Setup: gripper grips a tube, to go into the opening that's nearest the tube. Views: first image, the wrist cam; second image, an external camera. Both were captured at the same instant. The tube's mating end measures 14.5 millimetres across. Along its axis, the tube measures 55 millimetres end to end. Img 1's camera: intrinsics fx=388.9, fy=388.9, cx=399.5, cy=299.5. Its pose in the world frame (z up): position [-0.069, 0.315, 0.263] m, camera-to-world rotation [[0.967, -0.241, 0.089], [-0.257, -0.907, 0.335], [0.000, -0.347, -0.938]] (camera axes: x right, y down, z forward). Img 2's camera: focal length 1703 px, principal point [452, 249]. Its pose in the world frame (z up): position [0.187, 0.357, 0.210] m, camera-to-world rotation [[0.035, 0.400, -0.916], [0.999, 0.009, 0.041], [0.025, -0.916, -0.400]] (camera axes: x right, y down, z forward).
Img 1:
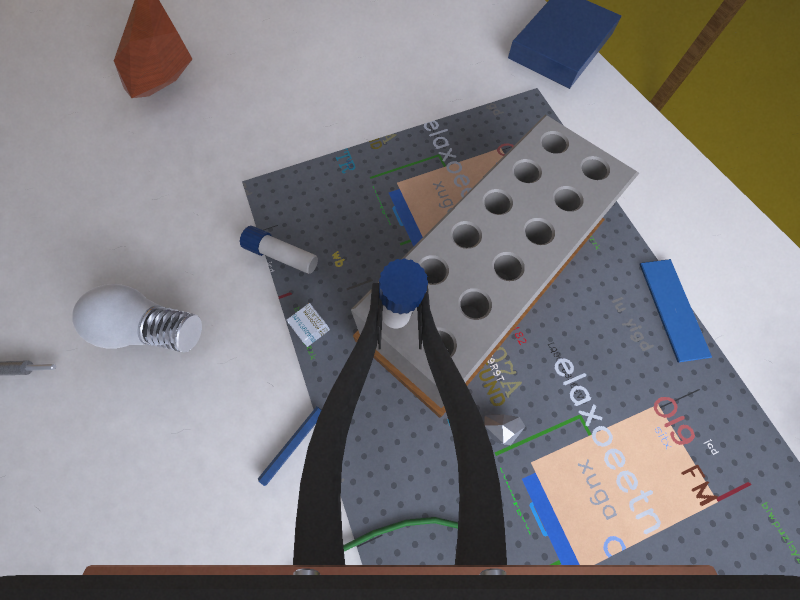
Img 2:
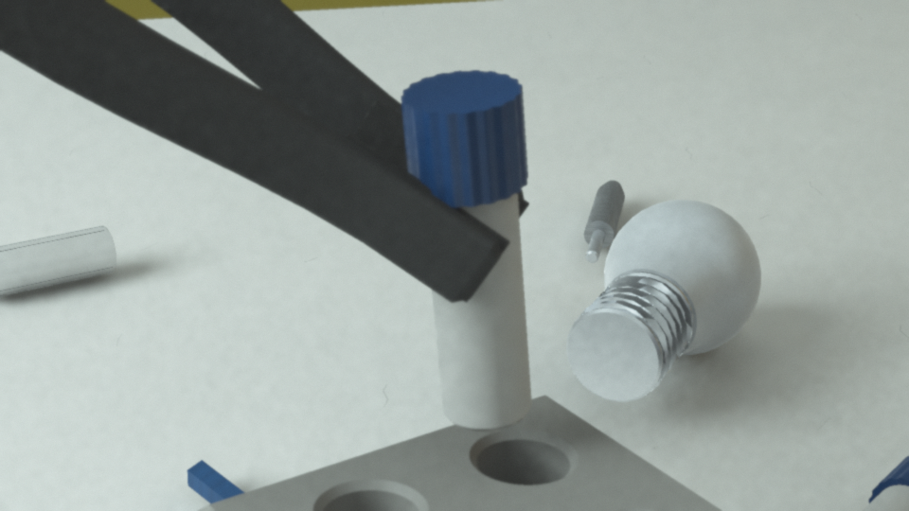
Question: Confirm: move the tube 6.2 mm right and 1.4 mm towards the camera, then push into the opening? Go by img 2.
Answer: No. Swing the tube's top 6° right and 3° away from the camera, pivoting on its tip. Then make that move, and push it straight in.
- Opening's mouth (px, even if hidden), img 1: [396, 307]
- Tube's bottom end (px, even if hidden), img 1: [395, 314]
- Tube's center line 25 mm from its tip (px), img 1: [398, 302]
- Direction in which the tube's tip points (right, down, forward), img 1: [-0.06, 0.26, 0.96]
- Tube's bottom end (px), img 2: [487, 410]
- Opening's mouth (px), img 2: [523, 456]
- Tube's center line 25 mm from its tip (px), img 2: [476, 272]
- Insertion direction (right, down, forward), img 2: [-0.02, 0.92, 0.40]
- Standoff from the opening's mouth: 7.5 mm
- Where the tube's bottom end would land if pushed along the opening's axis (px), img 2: [486, 450]
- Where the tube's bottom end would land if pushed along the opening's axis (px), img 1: [395, 319]
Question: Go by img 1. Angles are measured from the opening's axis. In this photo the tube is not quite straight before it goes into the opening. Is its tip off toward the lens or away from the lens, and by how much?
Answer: Away from the lens, 5°
